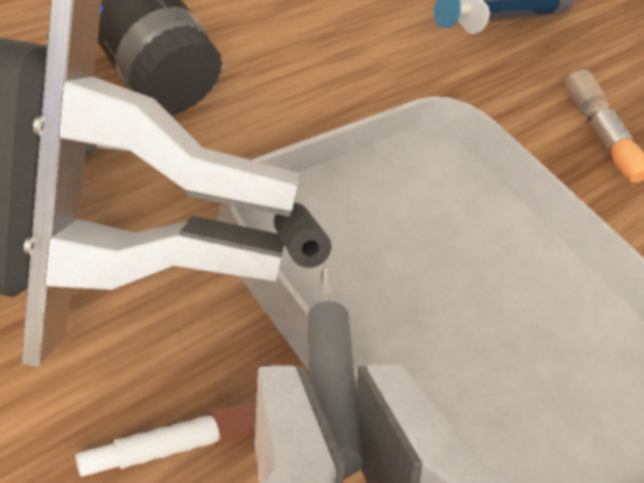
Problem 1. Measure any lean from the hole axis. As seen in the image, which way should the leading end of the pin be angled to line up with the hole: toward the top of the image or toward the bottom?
bottom
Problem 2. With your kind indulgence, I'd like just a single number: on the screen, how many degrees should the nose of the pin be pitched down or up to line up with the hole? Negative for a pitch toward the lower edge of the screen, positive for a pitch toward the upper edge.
-17°
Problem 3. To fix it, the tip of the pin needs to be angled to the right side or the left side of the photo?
It needs to be angled to the left side.
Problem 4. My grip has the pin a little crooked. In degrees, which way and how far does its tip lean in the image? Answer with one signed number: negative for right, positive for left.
-10°
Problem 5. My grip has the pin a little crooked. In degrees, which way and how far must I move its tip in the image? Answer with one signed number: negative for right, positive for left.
10°
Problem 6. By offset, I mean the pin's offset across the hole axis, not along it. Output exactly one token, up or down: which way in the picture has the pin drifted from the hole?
down
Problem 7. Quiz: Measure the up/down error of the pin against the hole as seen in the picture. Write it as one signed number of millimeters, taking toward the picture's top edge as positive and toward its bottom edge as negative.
-0.6 mm
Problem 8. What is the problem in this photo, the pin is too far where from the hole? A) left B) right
B
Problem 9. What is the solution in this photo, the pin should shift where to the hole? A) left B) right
A
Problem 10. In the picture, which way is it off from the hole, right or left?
right
